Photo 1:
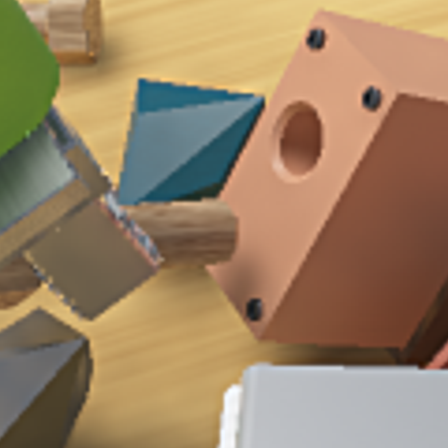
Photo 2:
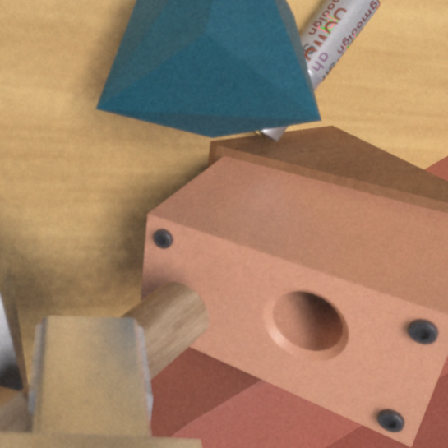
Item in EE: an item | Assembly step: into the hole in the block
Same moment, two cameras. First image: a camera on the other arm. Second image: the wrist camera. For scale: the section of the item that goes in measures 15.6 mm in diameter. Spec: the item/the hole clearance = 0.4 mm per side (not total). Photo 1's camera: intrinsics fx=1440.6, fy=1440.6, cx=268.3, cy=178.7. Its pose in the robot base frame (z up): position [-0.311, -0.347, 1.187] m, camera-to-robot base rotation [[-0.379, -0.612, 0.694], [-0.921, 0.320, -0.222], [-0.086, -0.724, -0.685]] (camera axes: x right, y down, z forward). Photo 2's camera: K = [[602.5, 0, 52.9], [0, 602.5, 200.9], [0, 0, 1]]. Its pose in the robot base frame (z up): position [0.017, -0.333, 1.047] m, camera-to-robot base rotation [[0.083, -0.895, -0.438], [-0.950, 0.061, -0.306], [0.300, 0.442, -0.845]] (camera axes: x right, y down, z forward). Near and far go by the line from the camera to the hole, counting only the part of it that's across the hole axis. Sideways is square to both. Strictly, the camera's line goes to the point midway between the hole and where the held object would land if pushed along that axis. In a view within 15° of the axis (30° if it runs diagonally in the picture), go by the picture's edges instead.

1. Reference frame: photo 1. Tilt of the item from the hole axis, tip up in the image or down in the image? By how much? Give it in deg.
9° up

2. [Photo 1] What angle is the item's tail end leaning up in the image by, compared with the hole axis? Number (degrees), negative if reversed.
-9

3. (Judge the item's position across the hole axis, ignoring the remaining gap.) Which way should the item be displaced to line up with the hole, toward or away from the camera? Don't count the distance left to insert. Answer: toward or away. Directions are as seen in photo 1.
toward

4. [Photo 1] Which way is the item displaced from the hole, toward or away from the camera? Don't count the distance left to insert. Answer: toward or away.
away

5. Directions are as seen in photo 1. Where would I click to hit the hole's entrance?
[296, 142]

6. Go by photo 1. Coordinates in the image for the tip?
[225, 231]

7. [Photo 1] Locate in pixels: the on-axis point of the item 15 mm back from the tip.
[174, 235]

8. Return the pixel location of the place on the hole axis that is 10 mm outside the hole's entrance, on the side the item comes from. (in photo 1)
[263, 137]

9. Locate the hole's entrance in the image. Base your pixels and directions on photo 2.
[304, 324]

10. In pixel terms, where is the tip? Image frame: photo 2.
[187, 305]

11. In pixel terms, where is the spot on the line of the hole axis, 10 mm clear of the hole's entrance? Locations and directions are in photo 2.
[290, 347]

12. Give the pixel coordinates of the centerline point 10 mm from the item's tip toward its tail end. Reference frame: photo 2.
[163, 324]

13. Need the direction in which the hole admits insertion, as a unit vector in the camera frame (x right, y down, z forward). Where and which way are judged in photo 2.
[0.61, -0.37, 0.70]

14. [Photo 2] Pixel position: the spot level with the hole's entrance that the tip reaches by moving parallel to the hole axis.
[201, 290]

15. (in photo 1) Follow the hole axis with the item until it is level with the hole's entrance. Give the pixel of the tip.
[251, 233]
